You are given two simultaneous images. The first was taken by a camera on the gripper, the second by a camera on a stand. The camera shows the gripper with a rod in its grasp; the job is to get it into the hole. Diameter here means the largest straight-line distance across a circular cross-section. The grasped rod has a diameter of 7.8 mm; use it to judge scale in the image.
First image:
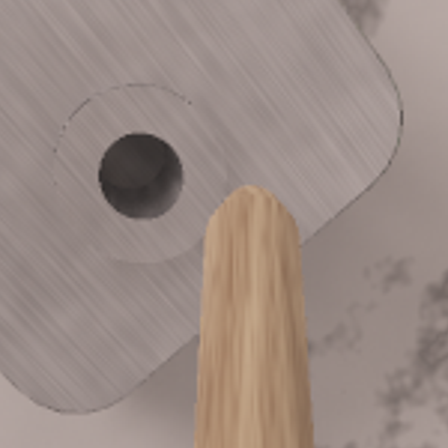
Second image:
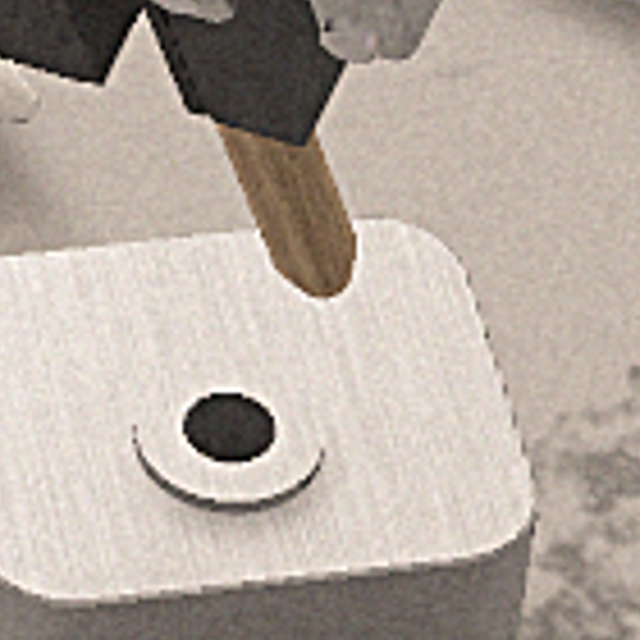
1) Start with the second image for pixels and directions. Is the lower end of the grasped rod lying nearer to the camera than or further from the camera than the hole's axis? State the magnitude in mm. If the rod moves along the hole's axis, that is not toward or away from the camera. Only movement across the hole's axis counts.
nearer, 2.5 mm
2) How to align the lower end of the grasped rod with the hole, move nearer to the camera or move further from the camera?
further
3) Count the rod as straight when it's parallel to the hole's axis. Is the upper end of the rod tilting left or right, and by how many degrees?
Left, 14 degrees
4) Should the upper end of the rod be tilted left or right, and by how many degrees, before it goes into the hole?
Right, 14 degrees
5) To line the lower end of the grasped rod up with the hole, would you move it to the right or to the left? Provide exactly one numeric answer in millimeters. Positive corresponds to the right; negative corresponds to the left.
-7.2
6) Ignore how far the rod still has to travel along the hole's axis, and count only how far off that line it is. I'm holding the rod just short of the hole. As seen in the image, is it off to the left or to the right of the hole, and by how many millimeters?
To the right, 7.2 mm
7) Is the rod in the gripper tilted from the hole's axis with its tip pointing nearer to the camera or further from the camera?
further
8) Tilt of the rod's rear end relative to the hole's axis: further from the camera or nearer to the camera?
nearer
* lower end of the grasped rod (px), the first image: x=252, y=213
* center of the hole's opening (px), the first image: x=141, y=177
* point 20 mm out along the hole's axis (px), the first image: x=156, y=209
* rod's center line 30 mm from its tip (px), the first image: x=254, y=424
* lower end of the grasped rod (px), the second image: x=324, y=274
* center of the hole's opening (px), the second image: x=229, y=427
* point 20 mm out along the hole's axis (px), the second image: x=241, y=286
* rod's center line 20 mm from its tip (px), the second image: x=279, y=162
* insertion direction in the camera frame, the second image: [0.06, 0.72, 0.69]
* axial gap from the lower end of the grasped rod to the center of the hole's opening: 25.7 mm
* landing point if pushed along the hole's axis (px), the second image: x=305, y=457
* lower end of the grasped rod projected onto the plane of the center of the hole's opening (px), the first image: x=215, y=171
